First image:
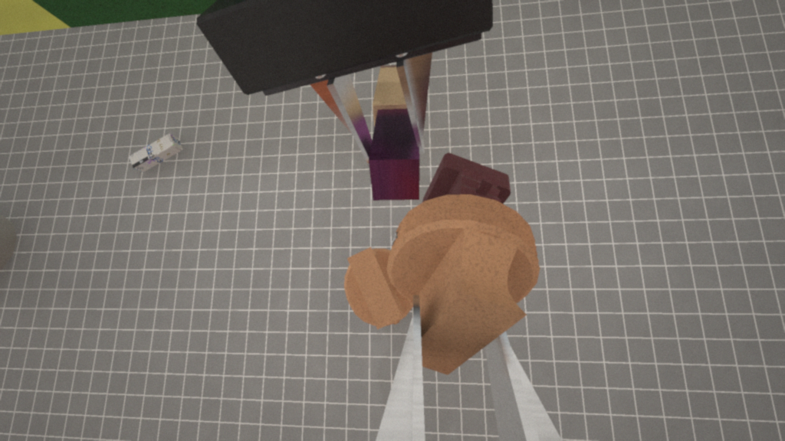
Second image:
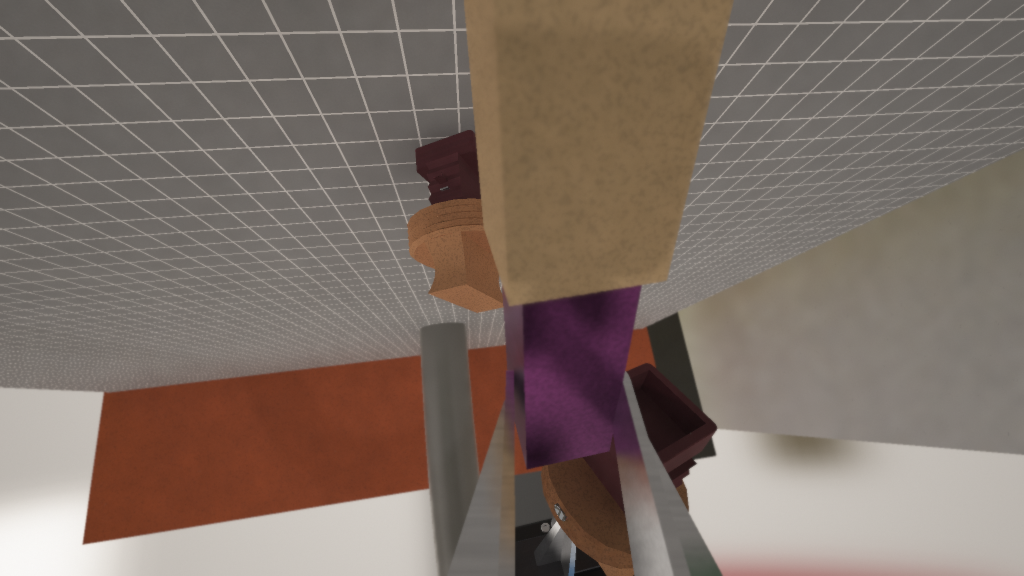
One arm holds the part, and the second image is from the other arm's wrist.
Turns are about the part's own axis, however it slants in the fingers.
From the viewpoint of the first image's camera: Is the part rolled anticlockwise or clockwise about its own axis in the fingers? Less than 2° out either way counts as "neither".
Clockwise
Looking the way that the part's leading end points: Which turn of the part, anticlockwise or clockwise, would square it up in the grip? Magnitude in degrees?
Anticlockwise, 19°
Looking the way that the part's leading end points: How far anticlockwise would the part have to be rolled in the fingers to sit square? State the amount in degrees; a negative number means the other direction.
+19
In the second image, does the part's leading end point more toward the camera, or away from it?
Toward
